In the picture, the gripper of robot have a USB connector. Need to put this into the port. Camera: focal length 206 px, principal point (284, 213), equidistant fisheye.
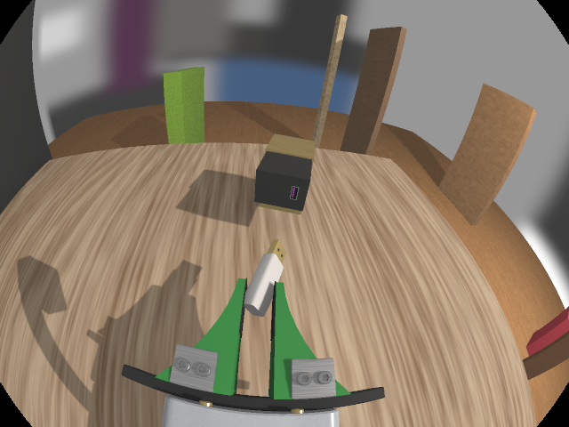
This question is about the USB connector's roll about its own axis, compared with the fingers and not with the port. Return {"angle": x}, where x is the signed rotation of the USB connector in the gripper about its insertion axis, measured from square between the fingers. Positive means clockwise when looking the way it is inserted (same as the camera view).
{"angle": -31.2}
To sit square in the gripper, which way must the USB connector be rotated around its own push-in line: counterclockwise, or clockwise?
It must be rotated clockwise, by 31.2 degrees.
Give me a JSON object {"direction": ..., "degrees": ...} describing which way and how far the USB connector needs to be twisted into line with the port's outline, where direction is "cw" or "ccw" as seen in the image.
{"direction": "cw", "degrees": 31.2}
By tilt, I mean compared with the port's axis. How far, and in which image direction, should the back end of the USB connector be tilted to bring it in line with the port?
7.9° to the right
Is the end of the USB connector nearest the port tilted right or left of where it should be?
right
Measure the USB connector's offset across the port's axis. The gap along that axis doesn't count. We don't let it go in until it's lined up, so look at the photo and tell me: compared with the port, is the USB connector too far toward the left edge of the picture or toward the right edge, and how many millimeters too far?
Toward the left edge, 2.6 mm
